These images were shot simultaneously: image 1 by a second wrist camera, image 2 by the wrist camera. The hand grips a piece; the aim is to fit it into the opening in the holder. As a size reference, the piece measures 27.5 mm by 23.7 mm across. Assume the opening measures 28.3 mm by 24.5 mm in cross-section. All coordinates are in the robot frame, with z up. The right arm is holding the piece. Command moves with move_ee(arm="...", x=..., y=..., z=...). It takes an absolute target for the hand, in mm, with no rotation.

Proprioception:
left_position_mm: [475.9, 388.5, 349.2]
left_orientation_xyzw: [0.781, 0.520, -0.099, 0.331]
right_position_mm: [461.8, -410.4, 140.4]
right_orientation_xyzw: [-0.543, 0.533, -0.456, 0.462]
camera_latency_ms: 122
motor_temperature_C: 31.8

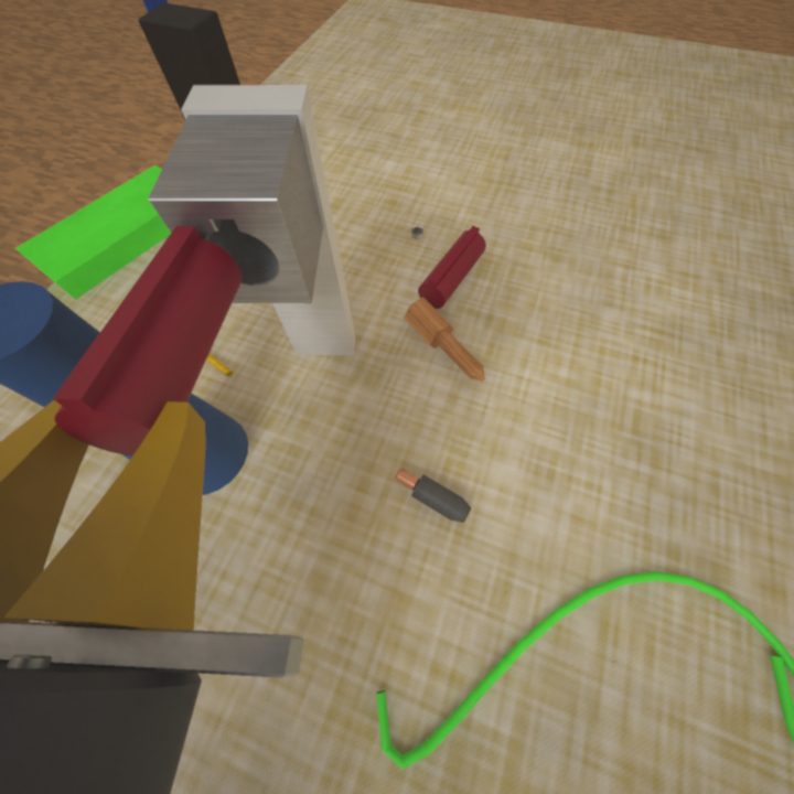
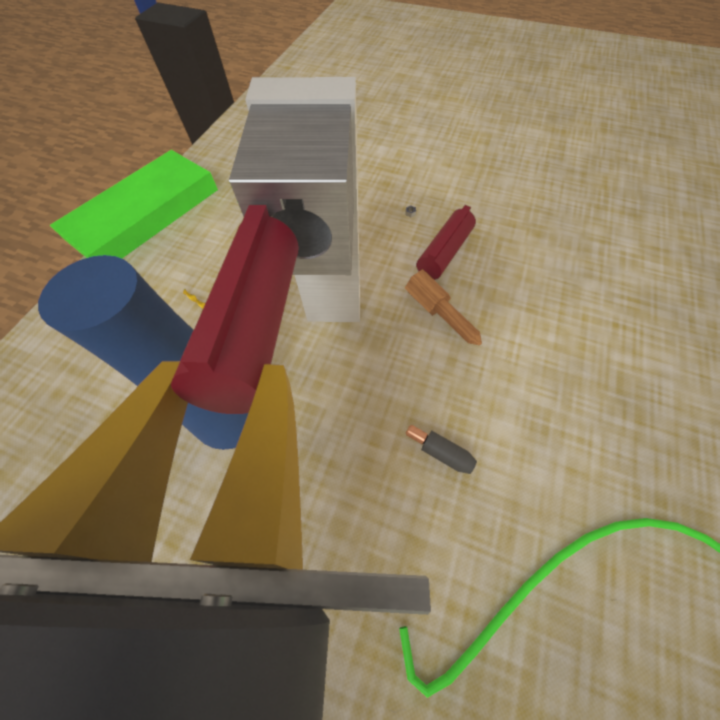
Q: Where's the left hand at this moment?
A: [475.9, 388.5, 349.2]
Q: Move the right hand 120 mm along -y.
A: move_ee(arm="right", x=461.8, y=-530.4, z=140.4)
